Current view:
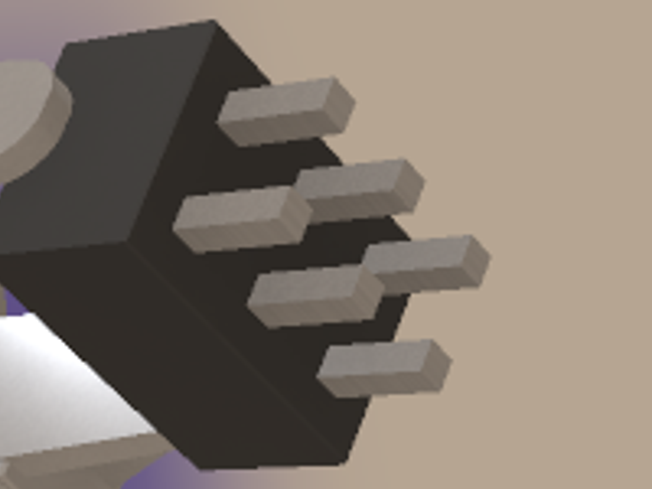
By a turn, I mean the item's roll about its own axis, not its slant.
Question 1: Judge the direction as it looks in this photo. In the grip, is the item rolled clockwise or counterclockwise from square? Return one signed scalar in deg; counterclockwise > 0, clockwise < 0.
3
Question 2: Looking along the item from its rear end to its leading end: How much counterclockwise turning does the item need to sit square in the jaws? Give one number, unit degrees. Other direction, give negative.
3
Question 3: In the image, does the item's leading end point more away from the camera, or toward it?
Toward
